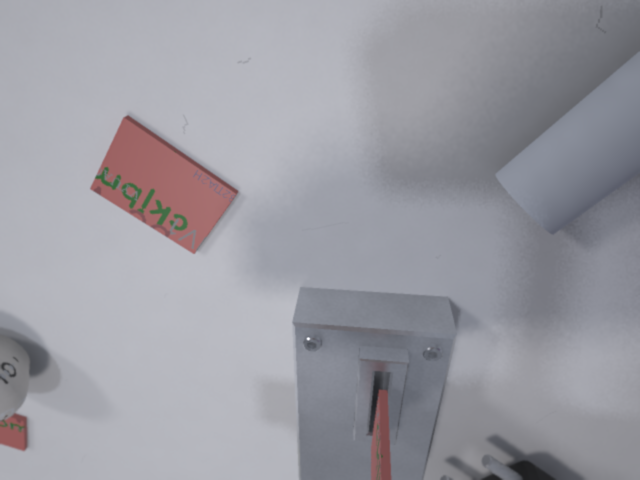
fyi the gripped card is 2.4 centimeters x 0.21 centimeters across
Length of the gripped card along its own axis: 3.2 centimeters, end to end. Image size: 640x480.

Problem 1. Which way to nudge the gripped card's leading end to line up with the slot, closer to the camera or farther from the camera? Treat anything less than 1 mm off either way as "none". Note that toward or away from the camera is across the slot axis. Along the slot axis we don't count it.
closer
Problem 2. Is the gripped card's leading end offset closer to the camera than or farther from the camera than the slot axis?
farther
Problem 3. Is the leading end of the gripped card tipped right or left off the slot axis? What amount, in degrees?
0.0°
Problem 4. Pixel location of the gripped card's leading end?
(378,419)
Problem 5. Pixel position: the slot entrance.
(378,405)
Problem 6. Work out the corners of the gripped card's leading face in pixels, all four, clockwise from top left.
(379,389), (387,389), (378,446), (371,445)
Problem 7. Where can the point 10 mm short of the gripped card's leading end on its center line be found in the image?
(379,454)
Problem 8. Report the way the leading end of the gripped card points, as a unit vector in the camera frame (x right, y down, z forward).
[0.11, -0.52, 0.85]
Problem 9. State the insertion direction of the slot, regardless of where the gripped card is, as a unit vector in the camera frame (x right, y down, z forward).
[0.11, -0.52, 0.85]
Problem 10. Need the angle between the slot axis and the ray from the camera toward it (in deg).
52.4
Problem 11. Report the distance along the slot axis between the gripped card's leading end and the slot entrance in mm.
3.1 mm
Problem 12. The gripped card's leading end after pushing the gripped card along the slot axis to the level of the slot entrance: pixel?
(378,409)
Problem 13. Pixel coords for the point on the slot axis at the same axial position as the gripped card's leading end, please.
(379,415)
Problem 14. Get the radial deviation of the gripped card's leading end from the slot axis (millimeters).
1.4
